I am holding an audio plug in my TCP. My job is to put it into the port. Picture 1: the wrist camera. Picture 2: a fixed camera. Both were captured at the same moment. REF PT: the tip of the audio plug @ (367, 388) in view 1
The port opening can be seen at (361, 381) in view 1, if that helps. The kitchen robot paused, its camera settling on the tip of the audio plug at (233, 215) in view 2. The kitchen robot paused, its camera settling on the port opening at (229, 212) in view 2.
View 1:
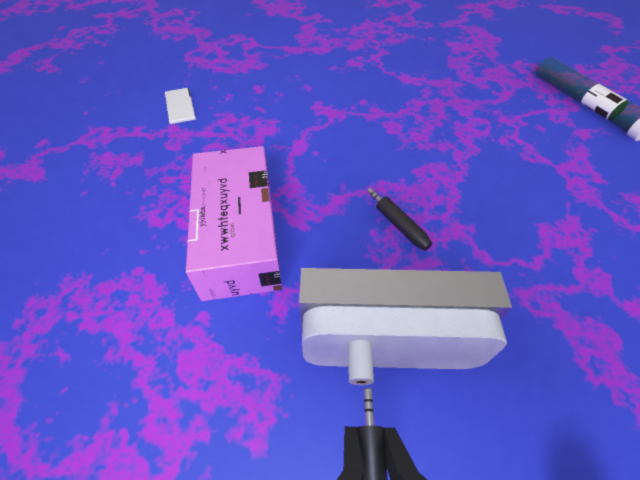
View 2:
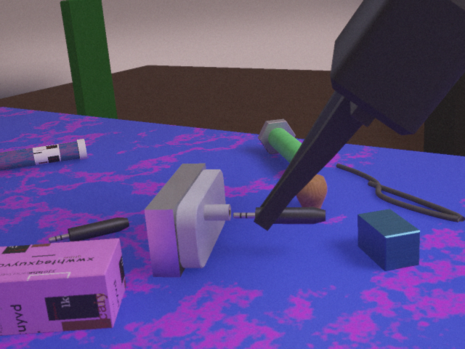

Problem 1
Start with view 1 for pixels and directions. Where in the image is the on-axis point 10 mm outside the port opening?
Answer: (362, 409)

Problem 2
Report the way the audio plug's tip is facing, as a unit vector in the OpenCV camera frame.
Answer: [0.03, -0.80, 0.60]

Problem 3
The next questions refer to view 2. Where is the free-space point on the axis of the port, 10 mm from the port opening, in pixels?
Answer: (246, 212)

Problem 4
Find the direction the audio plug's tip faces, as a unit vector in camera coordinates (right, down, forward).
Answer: [-0.98, 0.01, 0.19]

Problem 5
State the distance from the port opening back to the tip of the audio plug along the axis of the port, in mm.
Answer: 2 mm

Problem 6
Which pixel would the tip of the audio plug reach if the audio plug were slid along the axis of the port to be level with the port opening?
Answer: (230, 215)

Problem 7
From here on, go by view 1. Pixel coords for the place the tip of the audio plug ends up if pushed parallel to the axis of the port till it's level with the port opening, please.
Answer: (367, 384)

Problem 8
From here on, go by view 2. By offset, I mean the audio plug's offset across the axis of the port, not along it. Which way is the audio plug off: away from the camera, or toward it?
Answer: away

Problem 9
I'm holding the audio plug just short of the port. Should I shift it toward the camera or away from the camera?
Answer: I should shift it toward the camera.
